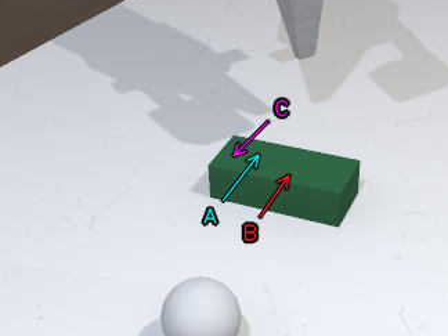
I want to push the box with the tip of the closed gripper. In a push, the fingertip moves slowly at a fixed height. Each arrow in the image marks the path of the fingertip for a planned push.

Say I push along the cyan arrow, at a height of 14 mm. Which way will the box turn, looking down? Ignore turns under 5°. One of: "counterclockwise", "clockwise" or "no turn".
clockwise
